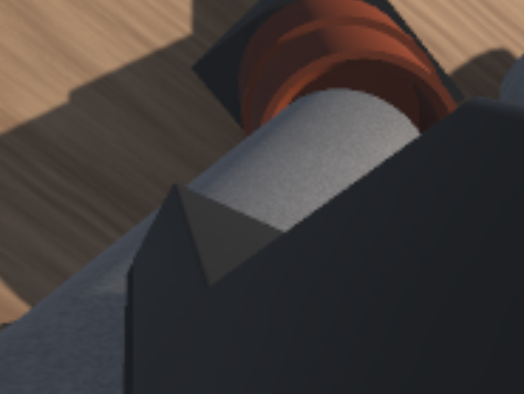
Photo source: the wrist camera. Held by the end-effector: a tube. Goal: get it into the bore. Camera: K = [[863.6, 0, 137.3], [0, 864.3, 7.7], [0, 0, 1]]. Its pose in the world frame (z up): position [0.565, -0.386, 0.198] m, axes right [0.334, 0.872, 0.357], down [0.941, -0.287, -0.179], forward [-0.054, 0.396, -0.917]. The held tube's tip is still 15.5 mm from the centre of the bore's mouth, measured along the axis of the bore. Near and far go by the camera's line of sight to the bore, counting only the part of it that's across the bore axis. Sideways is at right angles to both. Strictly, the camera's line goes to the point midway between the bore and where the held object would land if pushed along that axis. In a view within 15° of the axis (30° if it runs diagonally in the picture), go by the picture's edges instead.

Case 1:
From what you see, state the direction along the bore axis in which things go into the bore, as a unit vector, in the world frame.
[-0.21, 0.51, -0.83]

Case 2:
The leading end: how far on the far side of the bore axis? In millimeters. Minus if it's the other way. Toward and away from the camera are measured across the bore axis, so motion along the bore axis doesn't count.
-2.9

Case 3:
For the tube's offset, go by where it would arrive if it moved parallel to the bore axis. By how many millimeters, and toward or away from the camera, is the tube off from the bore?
2.9 mm toward the camera.

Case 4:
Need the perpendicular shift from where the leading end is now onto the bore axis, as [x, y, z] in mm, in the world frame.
[2.4, 4.8, 2.3]

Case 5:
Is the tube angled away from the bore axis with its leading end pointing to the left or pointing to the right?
Right

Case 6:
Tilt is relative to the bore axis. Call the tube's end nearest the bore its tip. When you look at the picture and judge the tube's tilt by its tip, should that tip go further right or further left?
The tip should go further left.

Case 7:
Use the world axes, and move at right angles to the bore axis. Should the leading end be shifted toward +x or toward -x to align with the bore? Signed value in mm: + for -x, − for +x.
-2.4

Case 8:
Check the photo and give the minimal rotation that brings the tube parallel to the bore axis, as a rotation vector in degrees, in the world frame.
[-13, 10, 9]

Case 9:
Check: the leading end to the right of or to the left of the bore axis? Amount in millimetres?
Left, 5.1 mm

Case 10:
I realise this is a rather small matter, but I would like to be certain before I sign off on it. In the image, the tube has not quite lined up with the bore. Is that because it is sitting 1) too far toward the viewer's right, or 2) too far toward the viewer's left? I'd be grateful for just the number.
2

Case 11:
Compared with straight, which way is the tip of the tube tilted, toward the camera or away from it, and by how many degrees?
Away from the camera, 14°

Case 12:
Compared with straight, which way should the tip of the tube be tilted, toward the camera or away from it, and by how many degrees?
Toward the camera, 14°

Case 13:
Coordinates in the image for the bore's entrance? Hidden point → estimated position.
(360, 149)

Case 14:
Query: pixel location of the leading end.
(342, 176)

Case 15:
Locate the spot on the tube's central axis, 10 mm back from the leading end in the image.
(334, 190)

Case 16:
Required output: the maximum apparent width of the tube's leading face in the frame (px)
184 px

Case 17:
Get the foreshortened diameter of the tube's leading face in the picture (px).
168 px

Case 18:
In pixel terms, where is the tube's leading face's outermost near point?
(310, 93)

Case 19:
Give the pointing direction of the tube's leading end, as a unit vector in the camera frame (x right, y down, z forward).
[0.36, -0.05, 0.93]

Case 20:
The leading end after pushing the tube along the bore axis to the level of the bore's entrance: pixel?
(330, 146)
